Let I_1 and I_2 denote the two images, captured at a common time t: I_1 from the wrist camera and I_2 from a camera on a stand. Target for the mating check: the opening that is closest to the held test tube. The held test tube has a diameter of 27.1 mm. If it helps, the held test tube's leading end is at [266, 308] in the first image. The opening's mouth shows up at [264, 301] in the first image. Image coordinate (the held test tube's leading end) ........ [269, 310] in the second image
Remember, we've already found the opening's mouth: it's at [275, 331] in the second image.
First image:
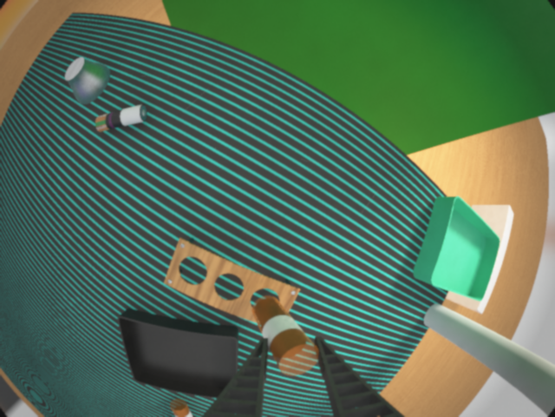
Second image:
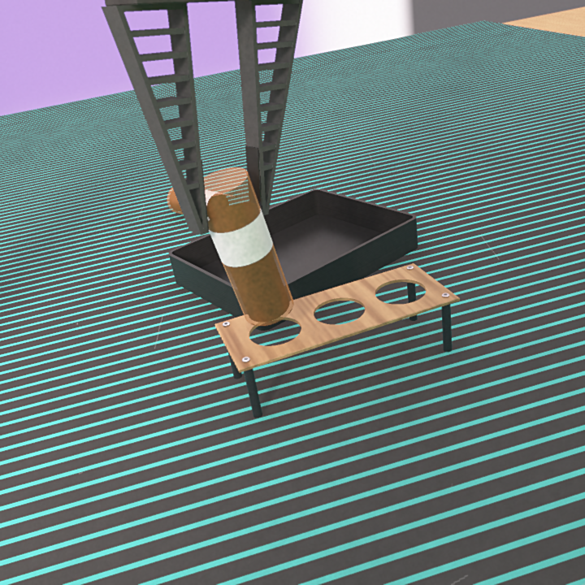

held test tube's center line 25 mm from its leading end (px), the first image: [274, 321]
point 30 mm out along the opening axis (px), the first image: [267, 316]
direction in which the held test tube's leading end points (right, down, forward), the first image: [-0.31, -0.02, 0.95]
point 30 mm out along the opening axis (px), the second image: [266, 282]
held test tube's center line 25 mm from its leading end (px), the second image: [255, 273]
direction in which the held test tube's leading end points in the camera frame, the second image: [0.28, 0.78, 0.56]
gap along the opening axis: 12.5 mm
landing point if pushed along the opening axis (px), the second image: [273, 330]
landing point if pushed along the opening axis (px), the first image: [265, 302]

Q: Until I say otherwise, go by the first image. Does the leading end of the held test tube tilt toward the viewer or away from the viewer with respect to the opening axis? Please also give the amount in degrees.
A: toward, 2°

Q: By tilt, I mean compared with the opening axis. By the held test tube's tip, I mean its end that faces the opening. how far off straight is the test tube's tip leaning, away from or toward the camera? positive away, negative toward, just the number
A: -2°

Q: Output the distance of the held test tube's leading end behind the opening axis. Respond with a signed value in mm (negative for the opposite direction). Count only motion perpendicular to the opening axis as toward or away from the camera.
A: 1.3

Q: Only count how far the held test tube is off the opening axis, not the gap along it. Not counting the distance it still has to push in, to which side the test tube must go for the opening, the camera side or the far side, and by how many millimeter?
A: To the camera side, 1.3 mm.

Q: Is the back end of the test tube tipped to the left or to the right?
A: right

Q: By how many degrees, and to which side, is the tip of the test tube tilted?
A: 10° to the left
